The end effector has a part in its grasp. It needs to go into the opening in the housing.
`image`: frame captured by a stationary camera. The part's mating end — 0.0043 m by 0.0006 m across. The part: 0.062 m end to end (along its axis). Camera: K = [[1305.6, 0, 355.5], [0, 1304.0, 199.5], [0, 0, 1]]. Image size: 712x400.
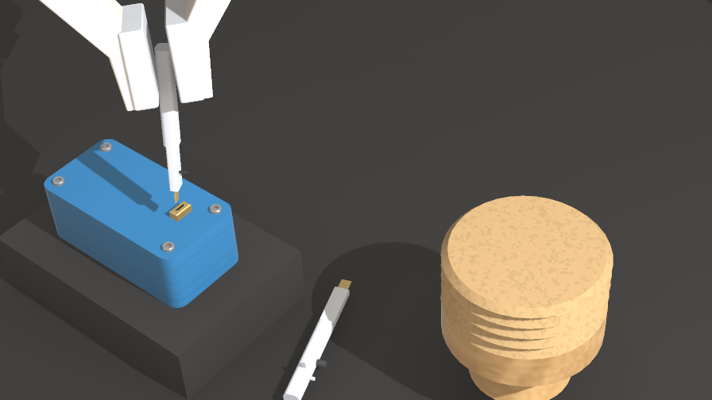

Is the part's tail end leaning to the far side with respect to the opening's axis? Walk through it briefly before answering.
If it were straight, the part would be seen about 48° from end-on
It's seen about 56° from end-on
Its tail end leans 56 - 48 = 8° to the far side, so its leading end points to the near side
=> Yes

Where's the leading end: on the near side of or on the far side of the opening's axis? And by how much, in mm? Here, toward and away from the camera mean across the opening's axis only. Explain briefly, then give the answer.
Leading end at (177, 200), opening at (180, 207)
Gap along the axis ≈ 8.1 mm
Pushed straight in, it lands at (180, 216)
Its miss has a component of 8.3 px to the near side
Scale that way ≈ 1.82 px/mm
Offset = 8.3 / 1.82 = 4.6 mm
=> Near side, 4.6 mm

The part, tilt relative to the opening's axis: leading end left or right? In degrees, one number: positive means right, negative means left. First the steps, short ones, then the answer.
Leading end at (177, 200)
50 mm back along its center line: (166, 79)
If it were straight, that would be at (156, 92)
The difference has a component of 12.0 px right
At about 2.96 px/mm, that's 12.0 / 2.96 = 4.1 mm
Its tail end leans asin(4.1 / 50) = 5° that way, so its leading end points left
=> -5
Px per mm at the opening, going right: 2.7
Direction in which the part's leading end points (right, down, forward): [0.00, 0.83, 0.56]
